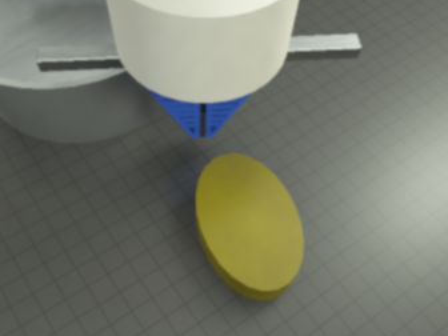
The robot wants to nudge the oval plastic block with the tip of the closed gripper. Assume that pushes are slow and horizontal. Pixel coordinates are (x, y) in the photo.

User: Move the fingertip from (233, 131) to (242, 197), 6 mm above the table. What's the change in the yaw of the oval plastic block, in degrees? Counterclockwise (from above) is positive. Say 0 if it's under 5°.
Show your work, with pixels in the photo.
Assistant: In the photo, it goes mostly down.
The center of mass is at (247, 223).
The push's line passes through the center of mass.
Pushing down, through the center of mass, slides it with almost no turn.
Answer: 0
